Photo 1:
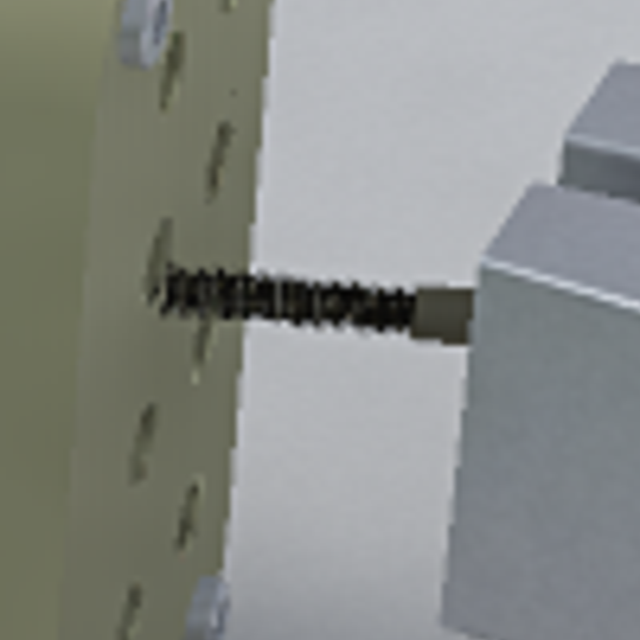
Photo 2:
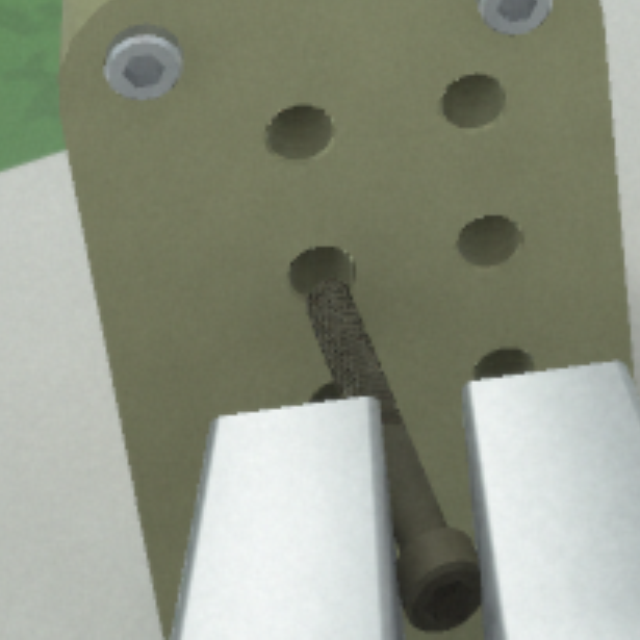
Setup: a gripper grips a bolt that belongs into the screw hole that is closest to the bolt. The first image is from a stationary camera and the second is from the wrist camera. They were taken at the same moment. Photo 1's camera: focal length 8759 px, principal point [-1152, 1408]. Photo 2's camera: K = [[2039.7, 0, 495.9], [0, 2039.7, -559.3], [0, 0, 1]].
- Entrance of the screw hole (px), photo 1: [157, 262]
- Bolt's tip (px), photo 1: [164, 288]
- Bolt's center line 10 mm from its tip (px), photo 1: [362, 307]
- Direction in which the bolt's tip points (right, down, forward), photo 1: [-0.98, -0.12, 0.18]
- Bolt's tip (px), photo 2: [326, 298]
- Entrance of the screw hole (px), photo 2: [321, 275]
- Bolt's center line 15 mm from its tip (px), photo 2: [398, 474]
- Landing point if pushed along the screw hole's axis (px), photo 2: [326, 293]
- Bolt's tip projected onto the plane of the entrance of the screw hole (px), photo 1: [156, 286]
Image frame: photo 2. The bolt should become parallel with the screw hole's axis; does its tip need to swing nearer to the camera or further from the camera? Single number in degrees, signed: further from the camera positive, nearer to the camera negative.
0
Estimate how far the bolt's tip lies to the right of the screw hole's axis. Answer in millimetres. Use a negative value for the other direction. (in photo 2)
0.2
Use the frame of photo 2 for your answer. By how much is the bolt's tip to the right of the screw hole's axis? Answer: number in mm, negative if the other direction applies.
0.2
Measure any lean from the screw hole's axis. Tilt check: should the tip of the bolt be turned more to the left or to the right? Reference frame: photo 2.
right
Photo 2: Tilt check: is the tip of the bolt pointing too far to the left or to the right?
left
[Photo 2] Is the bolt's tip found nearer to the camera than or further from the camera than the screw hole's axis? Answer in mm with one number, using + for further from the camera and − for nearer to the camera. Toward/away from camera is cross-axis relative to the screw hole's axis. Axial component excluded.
1.5
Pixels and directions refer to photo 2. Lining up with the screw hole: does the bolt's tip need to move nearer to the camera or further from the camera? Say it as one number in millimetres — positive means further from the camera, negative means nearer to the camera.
-1.5
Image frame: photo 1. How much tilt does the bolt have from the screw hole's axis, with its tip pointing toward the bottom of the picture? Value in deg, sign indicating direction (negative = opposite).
5
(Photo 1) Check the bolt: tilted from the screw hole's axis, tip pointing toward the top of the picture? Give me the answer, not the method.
No
